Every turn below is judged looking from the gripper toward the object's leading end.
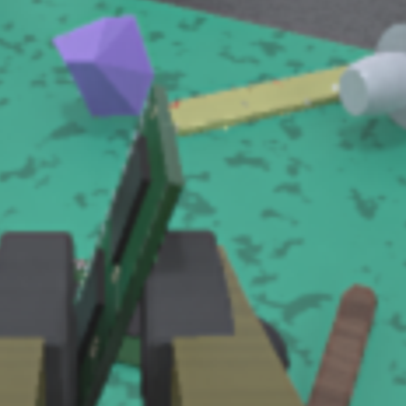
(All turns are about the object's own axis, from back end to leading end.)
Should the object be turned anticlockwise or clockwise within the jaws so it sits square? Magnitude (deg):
19 degrees anticlockwise
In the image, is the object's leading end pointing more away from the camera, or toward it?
away
